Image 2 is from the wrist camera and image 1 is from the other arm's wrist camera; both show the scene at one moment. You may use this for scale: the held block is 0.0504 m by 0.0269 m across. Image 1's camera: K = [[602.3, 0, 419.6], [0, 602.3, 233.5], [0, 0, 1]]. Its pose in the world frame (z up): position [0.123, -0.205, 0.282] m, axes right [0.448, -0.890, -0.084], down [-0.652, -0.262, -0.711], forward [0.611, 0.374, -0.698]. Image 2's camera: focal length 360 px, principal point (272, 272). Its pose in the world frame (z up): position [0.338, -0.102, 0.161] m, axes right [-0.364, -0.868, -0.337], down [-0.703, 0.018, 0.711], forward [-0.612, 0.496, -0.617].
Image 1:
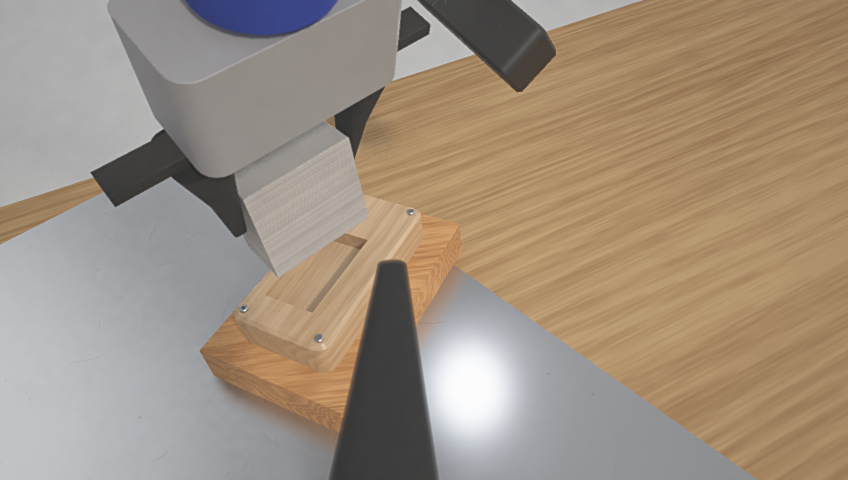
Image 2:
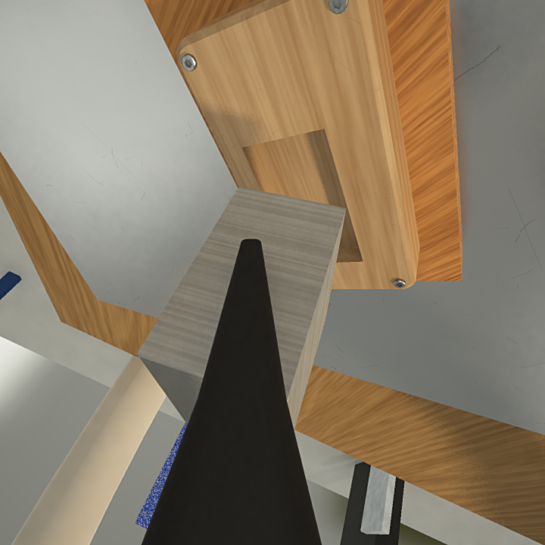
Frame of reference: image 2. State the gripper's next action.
Swing the held block's back end 3° to the near side, pivoting on its leading end. Roll it 23° counterclockwise, as seen from its back end. Shift the held block 2.0 mm left. Then guide it straight in.
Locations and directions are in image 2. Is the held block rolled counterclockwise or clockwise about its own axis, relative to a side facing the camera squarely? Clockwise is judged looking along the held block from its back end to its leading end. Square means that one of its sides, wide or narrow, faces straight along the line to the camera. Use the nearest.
Counterclockwise
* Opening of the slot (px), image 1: (318, 266)
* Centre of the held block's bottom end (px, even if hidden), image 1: (309, 232)
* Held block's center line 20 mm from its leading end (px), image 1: (298, 201)
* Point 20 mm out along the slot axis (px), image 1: (309, 238)
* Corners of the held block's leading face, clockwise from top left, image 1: (249, 246), (335, 192), (367, 218), (278, 277)
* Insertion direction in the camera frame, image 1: [0.08, 0.71, 0.70]
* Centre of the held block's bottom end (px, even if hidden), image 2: (289, 262)
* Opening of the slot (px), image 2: (306, 208)
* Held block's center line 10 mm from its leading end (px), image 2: (279, 288)
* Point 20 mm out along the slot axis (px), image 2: (288, 248)
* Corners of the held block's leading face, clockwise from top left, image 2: (241, 187), (344, 208), (324, 317), (253, 298)
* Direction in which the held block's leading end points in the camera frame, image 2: [0.32, -0.75, 0.58]
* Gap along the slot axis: 25.5 mm
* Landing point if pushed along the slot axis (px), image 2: (312, 210)
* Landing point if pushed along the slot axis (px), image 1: (320, 268)
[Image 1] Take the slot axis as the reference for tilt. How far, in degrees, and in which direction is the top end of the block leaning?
2° to the left
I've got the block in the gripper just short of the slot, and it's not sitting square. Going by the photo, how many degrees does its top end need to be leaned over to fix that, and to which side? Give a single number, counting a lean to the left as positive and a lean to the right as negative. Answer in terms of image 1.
-2°
